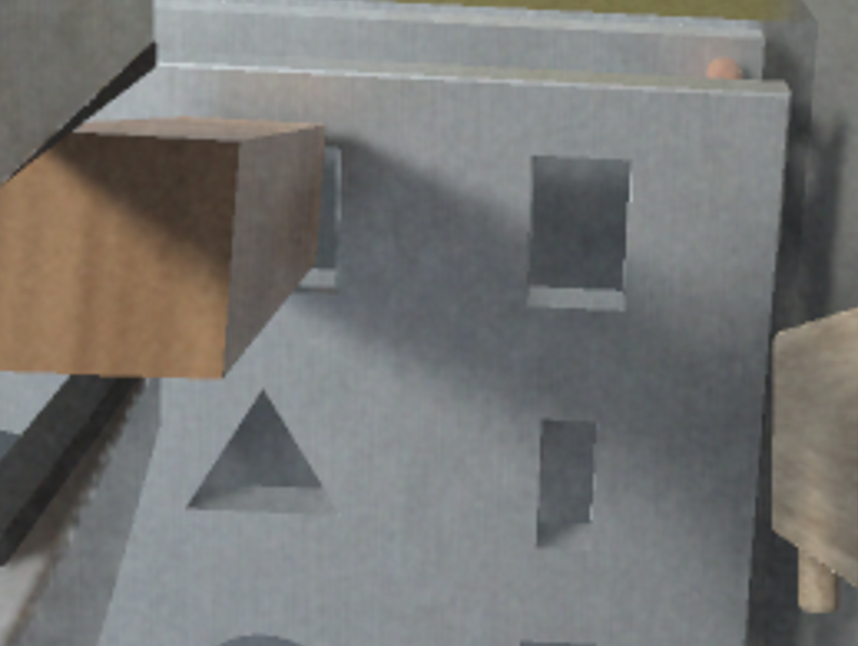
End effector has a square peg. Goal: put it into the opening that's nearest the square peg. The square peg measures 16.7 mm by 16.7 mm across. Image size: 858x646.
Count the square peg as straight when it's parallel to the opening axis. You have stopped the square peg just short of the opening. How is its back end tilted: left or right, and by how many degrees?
Right, 6°
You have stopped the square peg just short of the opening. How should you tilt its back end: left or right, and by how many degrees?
Left, 6°
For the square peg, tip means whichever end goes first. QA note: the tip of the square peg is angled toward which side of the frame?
Left
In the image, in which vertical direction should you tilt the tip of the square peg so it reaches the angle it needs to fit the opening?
Up
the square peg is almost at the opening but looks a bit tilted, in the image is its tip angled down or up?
its tip is angled down.
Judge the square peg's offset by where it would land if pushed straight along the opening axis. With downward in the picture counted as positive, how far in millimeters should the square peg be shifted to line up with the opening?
+6 mm
